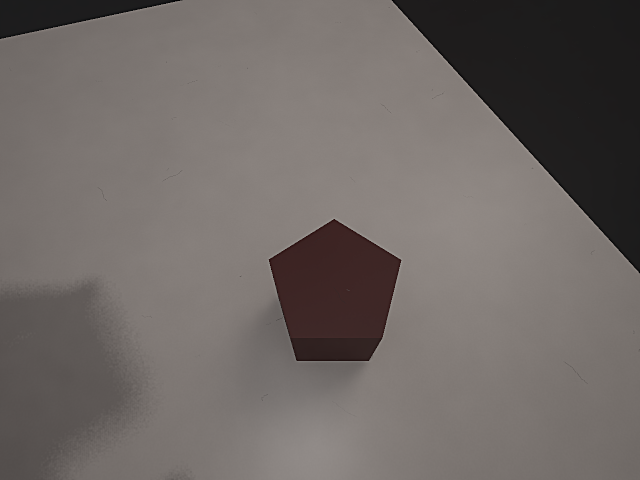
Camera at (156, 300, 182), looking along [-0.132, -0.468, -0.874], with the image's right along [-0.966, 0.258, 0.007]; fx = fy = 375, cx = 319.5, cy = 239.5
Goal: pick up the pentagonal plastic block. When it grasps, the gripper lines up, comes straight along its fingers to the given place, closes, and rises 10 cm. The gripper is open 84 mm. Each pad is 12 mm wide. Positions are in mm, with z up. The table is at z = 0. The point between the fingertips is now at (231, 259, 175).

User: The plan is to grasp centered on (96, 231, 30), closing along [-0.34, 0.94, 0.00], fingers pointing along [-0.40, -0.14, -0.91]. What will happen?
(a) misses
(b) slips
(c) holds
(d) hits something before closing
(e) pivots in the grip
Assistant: b
